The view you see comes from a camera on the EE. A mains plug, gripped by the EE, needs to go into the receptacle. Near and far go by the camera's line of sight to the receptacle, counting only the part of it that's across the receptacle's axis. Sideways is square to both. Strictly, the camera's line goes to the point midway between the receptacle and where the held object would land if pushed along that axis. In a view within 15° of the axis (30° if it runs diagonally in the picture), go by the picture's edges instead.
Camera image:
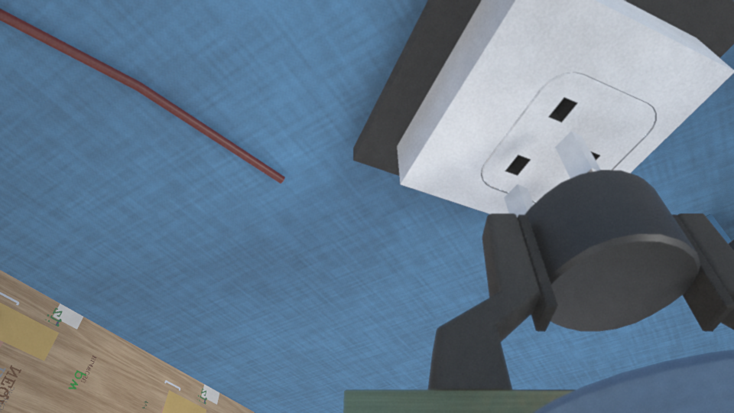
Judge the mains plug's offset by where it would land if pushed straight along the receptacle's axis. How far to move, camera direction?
3 mm toward the camera.
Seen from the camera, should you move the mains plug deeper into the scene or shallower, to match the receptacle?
Shallower
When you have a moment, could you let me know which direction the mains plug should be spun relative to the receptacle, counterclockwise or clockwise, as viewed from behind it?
Counterclockwise
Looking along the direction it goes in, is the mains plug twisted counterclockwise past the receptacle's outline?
No.
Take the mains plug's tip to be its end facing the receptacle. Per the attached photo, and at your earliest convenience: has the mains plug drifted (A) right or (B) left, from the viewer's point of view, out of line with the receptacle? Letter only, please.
B
